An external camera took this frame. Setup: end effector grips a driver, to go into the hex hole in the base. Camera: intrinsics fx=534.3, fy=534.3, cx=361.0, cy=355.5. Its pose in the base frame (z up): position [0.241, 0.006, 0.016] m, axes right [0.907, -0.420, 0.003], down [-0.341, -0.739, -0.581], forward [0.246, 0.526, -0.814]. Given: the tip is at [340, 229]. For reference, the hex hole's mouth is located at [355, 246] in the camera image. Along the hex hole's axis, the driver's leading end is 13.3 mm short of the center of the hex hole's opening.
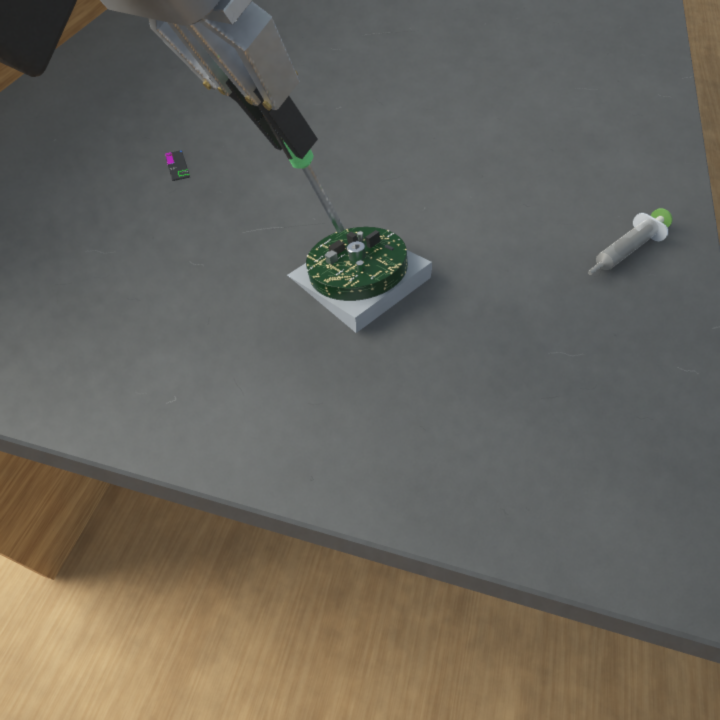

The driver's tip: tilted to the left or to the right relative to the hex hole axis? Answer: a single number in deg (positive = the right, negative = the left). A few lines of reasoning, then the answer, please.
Tip at [340, 229]
50 mm back along its center line: [309, 172]
If it were straight, that would be at [326, 159]
The difference has a component of 19.3 px to the left
At about 1.65 px/mm, that's 19.3 / 1.65 = 11.7 mm
Its rear end leans asin(11.7 / 50) = 14° that way, so its tip points to the right
So: 14
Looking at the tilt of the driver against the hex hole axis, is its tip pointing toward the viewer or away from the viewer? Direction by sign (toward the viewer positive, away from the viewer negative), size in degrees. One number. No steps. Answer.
-10
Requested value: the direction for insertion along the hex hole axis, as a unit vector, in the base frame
[0.07, -0.19, -0.98]
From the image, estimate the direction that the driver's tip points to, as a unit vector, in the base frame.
[0.34, -0.09, -0.94]
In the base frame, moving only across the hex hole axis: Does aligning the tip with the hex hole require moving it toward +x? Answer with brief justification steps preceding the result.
Move to the right ≈ 8.1 mm, along [0.95, -0.29, 0.12]
Move away from the viewer ≈ -3.0 mm, along [0.30, 0.94, -0.16]
x: 8.1 × 0.95 + -3.0 × 0.3 = 6.8 mm
So: yes
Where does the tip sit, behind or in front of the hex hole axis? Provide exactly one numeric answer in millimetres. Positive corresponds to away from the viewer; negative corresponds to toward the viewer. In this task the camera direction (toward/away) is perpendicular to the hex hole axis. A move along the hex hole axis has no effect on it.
3.0
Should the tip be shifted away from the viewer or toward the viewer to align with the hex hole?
toward
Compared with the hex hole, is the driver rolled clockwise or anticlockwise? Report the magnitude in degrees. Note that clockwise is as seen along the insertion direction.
Hard to tell from this view: probably between 33 degrees clockwise and 14 degrees anticlockwise. I'd look again from closer, or from another side.
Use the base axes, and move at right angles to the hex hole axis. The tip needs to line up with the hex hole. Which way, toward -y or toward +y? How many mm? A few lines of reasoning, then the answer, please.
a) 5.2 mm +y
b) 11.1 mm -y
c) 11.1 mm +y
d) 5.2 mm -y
Move to the right ≈ 8.1 mm, along [0.95, -0.29, 0.12]
Move away from the viewer ≈ -3.0 mm, along [0.30, 0.94, -0.16]
y: 8.1 × -0.29 + -3.0 × 0.94 = -5.2 mm
So: d
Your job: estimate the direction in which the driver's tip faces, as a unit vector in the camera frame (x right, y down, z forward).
[0.34, 0.50, 0.80]
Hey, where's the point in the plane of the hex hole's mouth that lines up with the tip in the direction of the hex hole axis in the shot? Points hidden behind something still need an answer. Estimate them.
[343, 246]
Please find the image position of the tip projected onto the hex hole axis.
[352, 229]
